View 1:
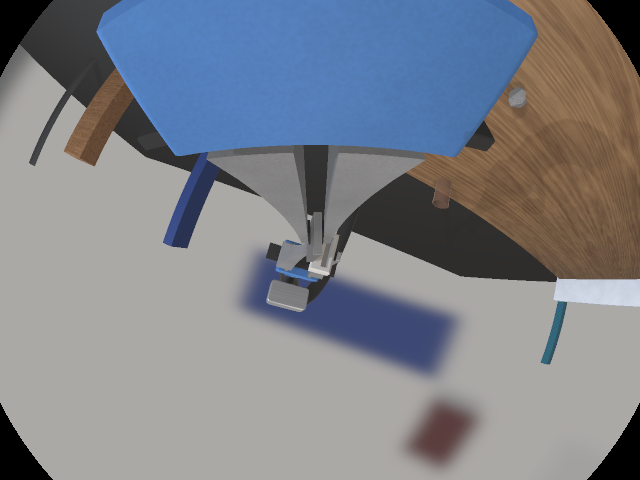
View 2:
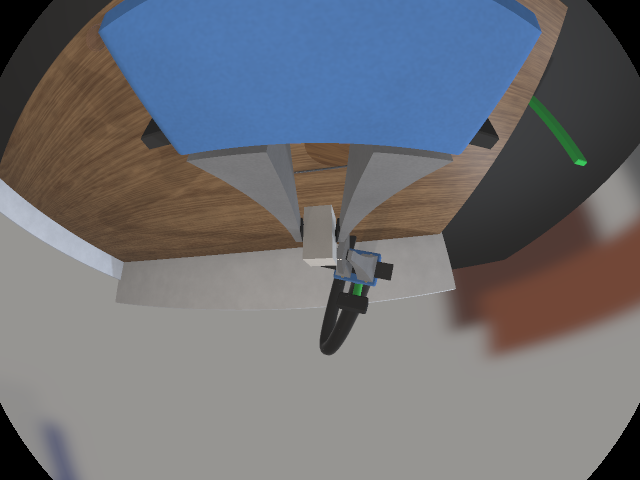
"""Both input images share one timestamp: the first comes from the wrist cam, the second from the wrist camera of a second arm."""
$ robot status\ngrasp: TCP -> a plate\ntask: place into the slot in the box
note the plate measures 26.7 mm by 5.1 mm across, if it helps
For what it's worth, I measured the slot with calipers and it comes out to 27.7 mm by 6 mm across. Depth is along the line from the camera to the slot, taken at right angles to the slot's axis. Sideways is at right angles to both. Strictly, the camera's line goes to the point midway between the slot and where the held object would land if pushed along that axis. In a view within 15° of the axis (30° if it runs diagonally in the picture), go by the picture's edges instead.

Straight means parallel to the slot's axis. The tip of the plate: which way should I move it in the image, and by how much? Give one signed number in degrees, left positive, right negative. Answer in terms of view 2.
4°
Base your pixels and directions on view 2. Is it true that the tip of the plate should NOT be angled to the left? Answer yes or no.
no
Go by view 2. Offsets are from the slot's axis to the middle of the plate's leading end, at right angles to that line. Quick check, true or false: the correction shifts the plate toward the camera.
False
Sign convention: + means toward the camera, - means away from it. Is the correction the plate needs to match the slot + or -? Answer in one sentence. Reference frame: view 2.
The correction is -.
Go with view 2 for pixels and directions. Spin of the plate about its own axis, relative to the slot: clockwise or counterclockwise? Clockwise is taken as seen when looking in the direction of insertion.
counterclockwise
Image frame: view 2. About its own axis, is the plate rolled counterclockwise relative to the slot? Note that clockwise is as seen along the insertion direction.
yes
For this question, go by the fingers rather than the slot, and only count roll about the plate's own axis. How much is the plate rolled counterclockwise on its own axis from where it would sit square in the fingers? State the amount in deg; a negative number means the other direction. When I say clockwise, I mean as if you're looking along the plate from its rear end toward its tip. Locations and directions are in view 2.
0
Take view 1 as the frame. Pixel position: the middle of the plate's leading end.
[309, 246]
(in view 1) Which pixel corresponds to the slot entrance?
[327, 251]
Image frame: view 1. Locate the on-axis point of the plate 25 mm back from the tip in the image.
[312, 241]
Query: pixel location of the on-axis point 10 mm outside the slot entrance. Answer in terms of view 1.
[329, 249]
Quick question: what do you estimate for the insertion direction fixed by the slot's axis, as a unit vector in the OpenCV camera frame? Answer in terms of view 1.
[-0.08, 0.21, 0.97]
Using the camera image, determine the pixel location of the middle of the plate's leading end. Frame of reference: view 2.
[342, 242]
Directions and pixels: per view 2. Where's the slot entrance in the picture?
[320, 242]
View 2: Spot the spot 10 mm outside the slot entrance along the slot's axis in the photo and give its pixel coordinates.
[322, 245]
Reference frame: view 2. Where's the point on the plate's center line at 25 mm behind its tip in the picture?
[343, 251]
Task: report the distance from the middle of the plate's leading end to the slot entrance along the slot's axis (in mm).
3.6
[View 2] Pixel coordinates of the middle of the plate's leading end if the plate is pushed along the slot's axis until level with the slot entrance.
[342, 241]
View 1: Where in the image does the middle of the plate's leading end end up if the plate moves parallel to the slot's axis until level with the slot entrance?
[309, 247]
